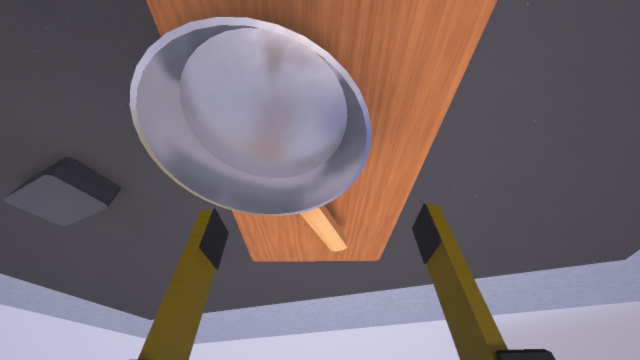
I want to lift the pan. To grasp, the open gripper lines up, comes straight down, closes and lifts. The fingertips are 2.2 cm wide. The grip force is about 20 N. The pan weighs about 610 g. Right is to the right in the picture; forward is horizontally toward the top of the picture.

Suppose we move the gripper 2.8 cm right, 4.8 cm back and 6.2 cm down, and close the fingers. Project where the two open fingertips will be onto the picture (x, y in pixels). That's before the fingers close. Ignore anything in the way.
(291, 192) and (410, 189)

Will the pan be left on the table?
Yes

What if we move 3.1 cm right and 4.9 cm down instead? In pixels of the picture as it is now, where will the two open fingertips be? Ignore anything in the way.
(288, 159) and (439, 156)

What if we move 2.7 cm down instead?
(235, 183) and (403, 179)

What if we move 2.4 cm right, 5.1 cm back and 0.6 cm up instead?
(279, 271) and (432, 267)

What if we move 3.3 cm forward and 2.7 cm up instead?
(173, 230) and (469, 223)

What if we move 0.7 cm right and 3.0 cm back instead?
(248, 248) and (413, 244)

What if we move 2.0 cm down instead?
(232, 192) and (406, 188)

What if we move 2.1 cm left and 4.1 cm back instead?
(209, 257) and (367, 253)

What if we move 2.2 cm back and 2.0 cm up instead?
(225, 275) and (416, 270)
